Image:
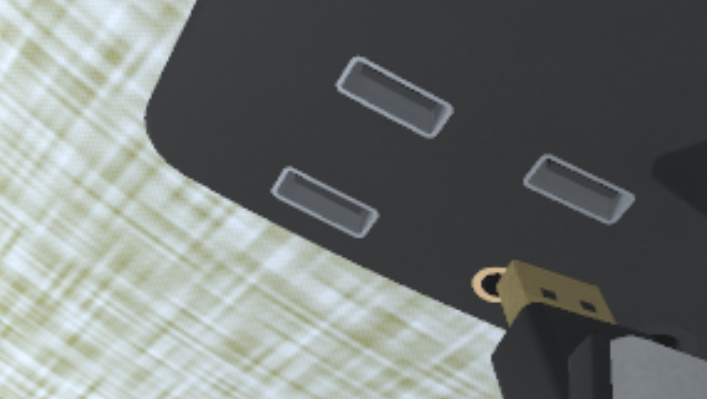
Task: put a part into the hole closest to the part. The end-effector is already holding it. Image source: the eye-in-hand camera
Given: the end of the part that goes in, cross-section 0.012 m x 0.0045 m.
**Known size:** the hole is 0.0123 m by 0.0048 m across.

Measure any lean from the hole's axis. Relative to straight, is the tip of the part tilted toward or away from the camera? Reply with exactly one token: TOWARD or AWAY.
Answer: AWAY
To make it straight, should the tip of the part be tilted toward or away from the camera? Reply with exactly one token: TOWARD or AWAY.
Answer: TOWARD
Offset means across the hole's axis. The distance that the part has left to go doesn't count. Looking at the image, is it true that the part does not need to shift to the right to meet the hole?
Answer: No
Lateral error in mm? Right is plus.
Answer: -4 mm
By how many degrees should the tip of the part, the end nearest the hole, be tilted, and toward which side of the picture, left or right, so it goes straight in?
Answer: 14° to the right
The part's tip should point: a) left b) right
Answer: b
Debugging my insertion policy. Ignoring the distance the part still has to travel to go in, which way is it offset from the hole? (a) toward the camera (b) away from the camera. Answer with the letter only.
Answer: b
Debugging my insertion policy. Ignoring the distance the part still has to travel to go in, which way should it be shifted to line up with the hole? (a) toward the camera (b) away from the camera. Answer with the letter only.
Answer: a
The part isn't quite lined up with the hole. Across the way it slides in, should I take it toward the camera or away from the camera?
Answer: toward
